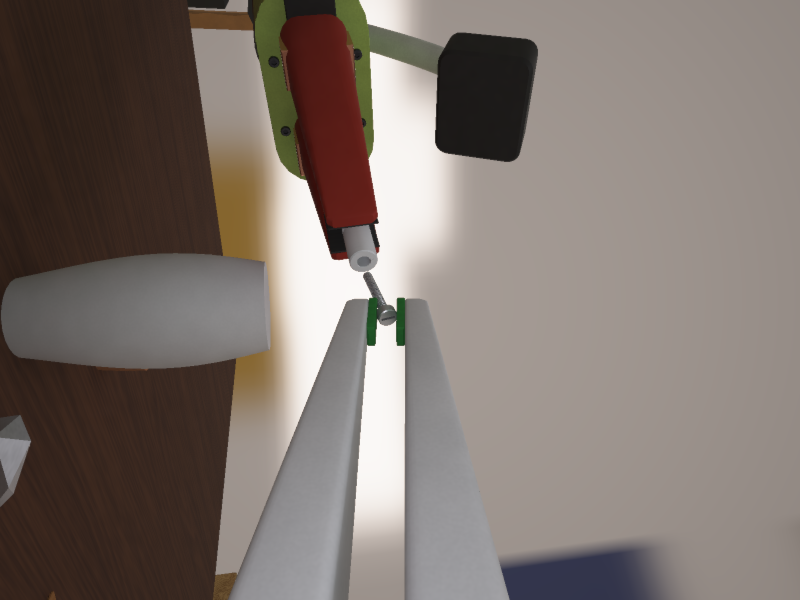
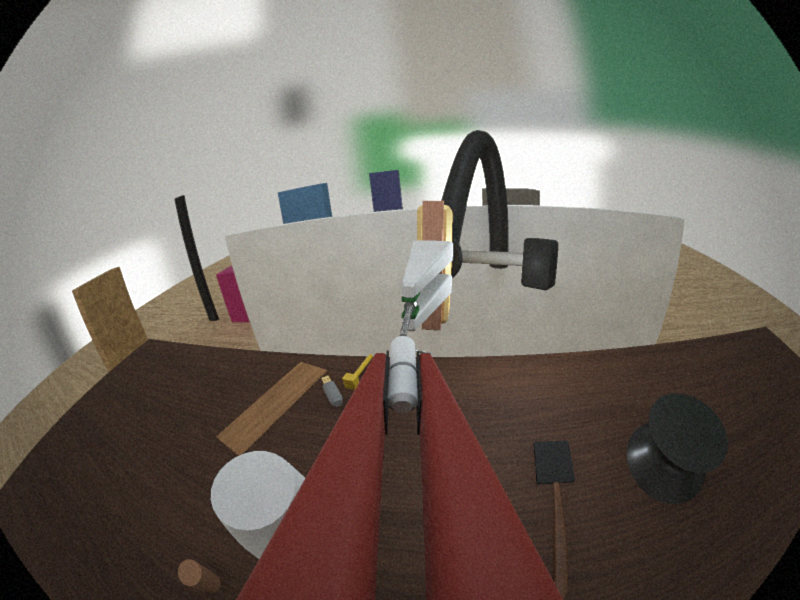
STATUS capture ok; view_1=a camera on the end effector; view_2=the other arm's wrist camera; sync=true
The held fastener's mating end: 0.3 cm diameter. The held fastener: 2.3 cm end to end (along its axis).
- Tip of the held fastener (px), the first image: [367, 275]
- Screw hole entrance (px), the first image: [363, 261]
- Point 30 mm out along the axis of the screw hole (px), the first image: [380, 329]
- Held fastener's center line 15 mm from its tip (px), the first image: [380, 301]
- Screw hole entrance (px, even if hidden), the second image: [402, 345]
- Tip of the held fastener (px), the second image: [402, 335]
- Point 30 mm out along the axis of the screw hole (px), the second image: [403, 307]
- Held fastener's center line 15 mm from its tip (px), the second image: [408, 314]
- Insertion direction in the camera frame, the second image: [-0.01, 0.47, -0.88]
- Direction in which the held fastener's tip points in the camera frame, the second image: [-0.16, 0.55, -0.82]
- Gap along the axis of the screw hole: 7 mm
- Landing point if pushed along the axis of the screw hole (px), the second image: [402, 345]
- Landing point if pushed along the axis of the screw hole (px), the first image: [363, 261]
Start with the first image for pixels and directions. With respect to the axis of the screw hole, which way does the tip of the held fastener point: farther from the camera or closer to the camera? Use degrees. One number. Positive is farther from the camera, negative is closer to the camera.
8
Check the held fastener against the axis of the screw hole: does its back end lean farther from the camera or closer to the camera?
Closer
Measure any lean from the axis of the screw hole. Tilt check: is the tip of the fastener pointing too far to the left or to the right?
left
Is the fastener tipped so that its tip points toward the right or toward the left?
Its tip points toward the left.
